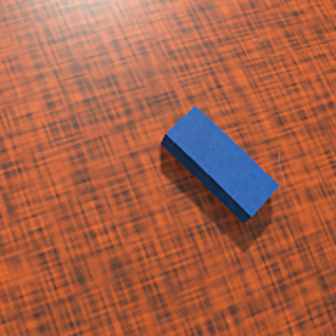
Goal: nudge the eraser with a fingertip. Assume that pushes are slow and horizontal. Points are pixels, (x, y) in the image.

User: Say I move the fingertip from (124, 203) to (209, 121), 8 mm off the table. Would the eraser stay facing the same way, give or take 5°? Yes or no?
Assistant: No
